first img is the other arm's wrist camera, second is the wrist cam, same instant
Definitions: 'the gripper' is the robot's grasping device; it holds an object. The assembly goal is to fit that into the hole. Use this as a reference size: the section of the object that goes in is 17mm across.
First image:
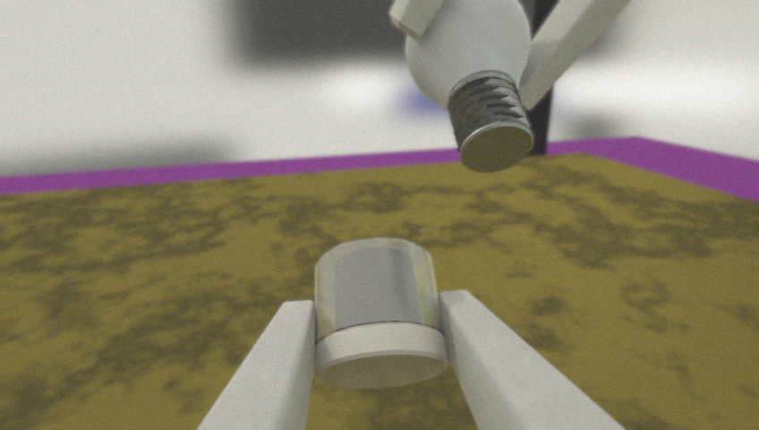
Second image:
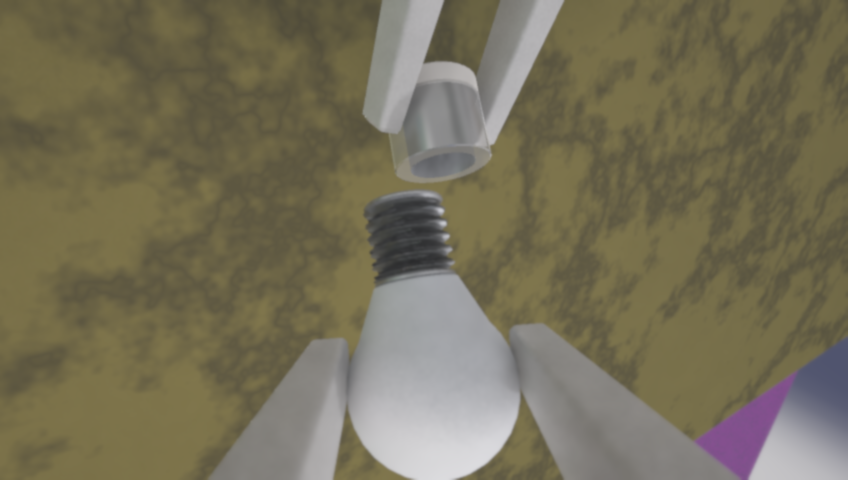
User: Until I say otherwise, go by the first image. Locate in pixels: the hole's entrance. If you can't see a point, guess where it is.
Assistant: [373, 266]
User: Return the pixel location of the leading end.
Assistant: [496, 150]
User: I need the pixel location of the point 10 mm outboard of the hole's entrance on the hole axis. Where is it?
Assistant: [370, 229]
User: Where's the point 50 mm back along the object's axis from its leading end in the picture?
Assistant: [457, 18]
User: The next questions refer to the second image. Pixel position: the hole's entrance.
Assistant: [443, 165]
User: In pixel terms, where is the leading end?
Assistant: [402, 202]
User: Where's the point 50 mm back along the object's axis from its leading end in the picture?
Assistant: [445, 458]
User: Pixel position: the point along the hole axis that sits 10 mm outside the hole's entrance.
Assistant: [449, 200]
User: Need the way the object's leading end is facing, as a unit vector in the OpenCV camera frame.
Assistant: [-0.17, -0.96, 0.21]
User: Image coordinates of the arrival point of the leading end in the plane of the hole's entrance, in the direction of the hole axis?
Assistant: [389, 123]
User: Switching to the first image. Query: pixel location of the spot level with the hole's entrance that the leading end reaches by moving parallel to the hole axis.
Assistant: [516, 217]
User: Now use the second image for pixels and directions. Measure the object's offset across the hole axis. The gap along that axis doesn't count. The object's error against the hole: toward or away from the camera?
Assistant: Toward
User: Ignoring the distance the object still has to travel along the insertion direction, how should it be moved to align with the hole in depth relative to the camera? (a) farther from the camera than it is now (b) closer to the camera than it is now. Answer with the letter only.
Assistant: a
